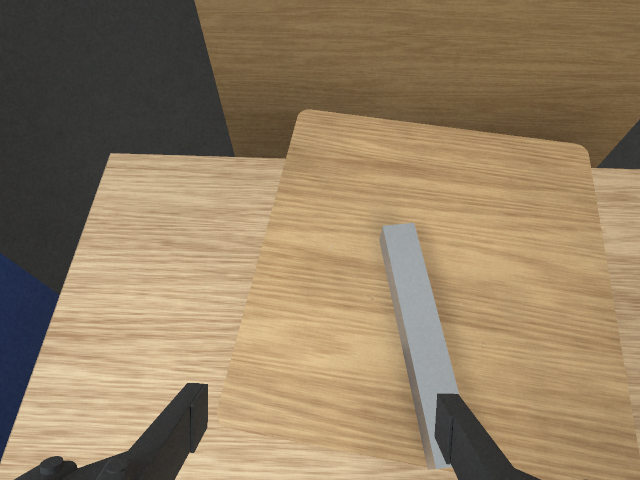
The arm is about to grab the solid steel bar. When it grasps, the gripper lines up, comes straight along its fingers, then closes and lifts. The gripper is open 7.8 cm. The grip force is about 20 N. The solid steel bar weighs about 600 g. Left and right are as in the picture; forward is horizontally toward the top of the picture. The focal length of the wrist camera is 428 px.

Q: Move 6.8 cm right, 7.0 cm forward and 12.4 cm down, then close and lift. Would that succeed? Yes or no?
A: Yes

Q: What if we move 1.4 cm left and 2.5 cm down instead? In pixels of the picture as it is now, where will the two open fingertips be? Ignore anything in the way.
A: (186, 415) and (383, 423)

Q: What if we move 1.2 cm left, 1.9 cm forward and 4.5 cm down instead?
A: (209, 376) and (380, 383)
